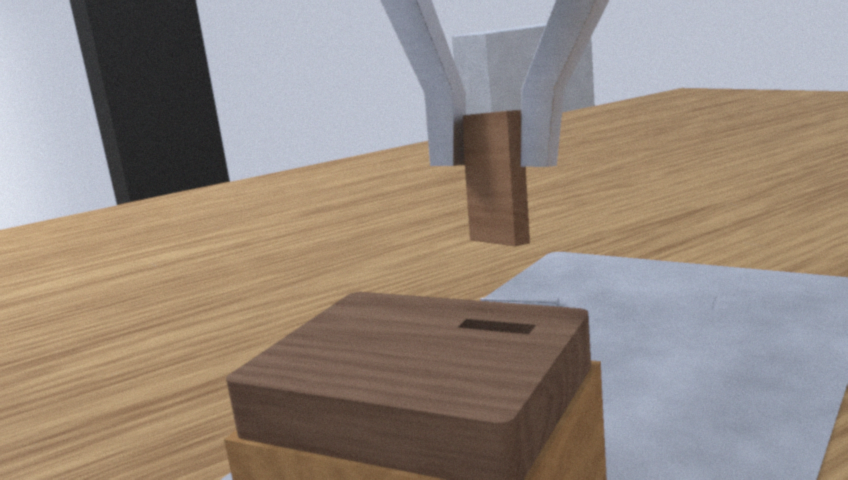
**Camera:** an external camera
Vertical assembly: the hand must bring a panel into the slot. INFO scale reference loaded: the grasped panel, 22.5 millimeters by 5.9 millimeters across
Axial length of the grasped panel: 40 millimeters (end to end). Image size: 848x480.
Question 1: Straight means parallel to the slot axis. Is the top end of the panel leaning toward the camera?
No
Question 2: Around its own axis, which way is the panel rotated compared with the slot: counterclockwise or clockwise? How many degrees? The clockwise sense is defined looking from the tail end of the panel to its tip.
Clockwise, 29°
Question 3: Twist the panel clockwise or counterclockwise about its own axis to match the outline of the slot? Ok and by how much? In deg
Counterclockwise, 29°
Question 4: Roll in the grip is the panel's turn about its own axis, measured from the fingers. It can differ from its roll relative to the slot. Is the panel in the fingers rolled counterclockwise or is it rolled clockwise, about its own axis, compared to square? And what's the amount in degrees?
Clockwise, 29°
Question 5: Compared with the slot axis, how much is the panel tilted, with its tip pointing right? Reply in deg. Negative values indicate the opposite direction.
-1
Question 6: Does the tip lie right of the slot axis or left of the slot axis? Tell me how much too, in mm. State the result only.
Right, 3.2 mm
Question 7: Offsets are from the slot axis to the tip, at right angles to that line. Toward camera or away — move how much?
7.6 mm toward the camera.
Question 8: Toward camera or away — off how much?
7.6 mm away from the camera.
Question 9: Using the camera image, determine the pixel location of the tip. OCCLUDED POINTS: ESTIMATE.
(499, 242)
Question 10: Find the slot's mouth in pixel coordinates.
(496, 326)
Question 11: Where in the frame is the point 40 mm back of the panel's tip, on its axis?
(490, 112)
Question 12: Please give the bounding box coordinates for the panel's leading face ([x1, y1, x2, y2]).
[469, 238, 530, 246]
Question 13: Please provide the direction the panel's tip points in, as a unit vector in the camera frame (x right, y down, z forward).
[0.08, 0.99, 0.14]
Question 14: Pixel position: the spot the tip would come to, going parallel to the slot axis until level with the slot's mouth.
(505, 316)
